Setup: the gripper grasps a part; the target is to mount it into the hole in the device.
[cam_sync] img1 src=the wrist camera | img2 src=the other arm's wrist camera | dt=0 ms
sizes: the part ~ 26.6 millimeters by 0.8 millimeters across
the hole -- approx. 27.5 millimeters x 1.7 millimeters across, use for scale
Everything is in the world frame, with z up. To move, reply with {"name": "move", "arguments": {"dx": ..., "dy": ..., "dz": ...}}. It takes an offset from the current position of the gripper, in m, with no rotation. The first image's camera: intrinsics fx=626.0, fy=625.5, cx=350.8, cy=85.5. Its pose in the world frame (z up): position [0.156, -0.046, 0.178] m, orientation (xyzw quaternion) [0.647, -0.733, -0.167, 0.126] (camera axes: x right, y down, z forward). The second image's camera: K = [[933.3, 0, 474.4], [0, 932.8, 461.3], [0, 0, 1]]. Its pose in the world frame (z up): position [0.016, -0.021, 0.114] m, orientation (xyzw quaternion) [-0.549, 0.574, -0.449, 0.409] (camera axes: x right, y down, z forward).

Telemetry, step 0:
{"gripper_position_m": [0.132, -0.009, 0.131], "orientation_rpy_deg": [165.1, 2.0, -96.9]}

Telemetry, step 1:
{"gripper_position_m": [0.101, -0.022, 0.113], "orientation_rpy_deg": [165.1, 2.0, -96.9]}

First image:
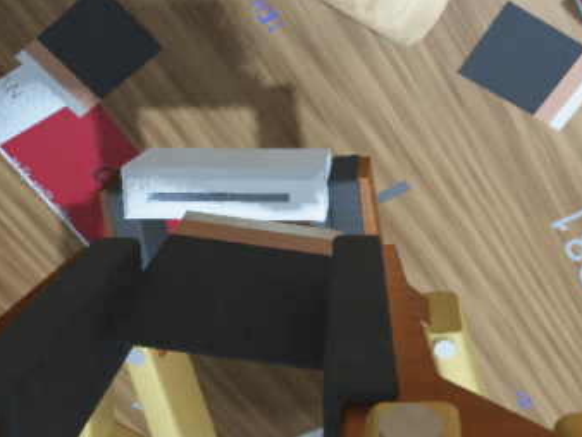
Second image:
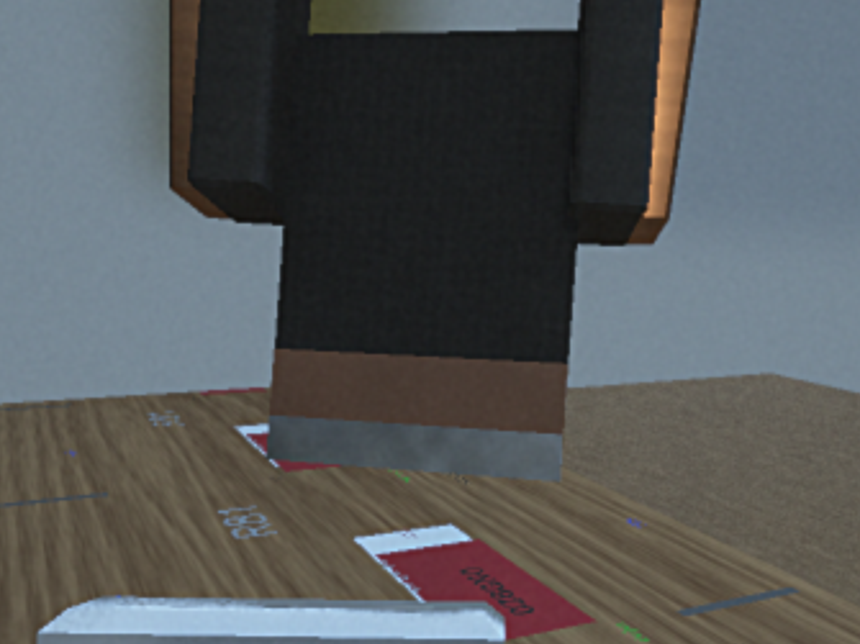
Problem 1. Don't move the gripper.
{"name": "move", "arguments": {"dx": 0.000, "dy": 0.000, "dz": 0.000}}
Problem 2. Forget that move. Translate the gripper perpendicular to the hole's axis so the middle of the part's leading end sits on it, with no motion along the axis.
{"name": "move", "arguments": {"dx": 0.001, "dy": 0.012, "dz": 0.000}}
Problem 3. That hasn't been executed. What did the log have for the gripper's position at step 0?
[0.132, -0.009, 0.131]
